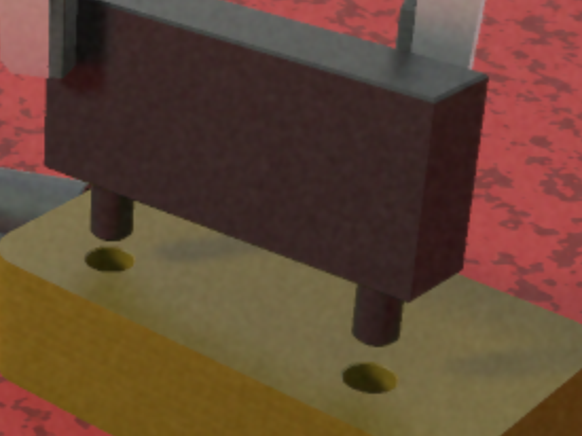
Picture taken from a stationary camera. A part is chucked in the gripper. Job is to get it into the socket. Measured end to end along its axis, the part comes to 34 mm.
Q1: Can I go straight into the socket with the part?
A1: No. Tilt the part's back end 4.2 deg toward the camera, pivoting on its lower end. Then guide it straight in.

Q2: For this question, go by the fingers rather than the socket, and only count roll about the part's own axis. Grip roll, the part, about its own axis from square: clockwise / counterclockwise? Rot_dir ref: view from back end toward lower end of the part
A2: clockwise

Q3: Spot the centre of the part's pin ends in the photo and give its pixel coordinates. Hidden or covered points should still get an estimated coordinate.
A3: (236, 283)

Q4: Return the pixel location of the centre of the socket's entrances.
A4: (233, 315)

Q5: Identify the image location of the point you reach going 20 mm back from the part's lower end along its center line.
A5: (247, 138)

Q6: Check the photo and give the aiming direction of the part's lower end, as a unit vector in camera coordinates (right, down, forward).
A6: [-0.01, 0.89, 0.45]

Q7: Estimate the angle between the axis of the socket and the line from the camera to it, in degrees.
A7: 58.2

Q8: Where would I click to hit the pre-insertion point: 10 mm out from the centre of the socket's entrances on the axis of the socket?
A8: (238, 248)

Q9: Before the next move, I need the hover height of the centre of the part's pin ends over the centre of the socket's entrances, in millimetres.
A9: 5

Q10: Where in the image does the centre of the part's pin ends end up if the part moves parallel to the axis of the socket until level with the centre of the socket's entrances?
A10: (233, 315)
